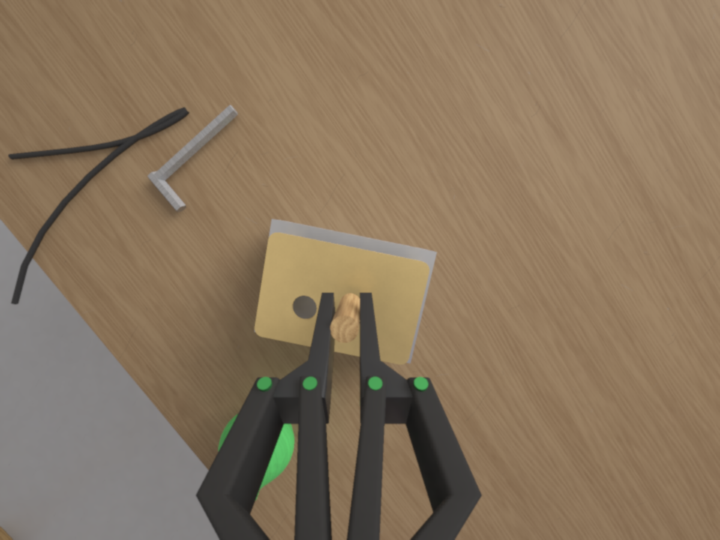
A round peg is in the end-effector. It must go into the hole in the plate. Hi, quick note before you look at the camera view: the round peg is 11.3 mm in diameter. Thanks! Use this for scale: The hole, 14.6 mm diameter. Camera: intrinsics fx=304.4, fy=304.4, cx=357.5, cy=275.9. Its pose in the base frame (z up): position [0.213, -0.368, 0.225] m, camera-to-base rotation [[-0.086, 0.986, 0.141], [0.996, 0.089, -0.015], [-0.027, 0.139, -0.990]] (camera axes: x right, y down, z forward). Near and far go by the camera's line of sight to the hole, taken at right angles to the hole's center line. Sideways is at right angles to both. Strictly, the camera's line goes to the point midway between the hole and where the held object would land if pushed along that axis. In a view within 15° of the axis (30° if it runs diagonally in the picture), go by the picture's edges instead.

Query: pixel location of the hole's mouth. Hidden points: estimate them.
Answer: (304, 308)

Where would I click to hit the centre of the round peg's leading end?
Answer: (350, 303)

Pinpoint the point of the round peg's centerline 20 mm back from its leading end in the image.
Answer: (348, 312)

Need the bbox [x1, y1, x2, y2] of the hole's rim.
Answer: [291, 295, 316, 320]

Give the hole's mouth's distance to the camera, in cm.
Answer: 17.9 cm

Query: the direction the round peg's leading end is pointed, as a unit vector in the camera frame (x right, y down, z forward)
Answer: [0.03, -0.14, 0.99]

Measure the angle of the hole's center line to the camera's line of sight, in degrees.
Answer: 18

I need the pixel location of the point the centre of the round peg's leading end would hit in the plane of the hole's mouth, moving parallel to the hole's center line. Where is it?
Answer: (351, 299)

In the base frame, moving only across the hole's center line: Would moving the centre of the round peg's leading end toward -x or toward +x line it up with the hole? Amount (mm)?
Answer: 7.3 mm +x

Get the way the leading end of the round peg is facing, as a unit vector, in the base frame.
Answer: [0.00, 0.00, -1.00]

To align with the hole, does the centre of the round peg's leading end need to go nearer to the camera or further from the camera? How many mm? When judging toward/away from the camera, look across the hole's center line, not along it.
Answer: 17.5 mm further

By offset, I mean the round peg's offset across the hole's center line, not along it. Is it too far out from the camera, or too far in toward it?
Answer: Too far in toward the camera, 17.5 mm.

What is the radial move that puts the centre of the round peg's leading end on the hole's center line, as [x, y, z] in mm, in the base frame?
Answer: [7.3, -26.7, 0.0]

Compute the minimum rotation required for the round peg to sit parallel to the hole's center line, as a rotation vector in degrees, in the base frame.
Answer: [0, 0, 0]

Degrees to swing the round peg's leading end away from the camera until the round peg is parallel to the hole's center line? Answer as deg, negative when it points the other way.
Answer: 0

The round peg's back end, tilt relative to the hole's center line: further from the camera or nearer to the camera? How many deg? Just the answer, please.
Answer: 0°

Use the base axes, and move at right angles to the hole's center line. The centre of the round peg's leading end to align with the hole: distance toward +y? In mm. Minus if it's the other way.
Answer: -26.7
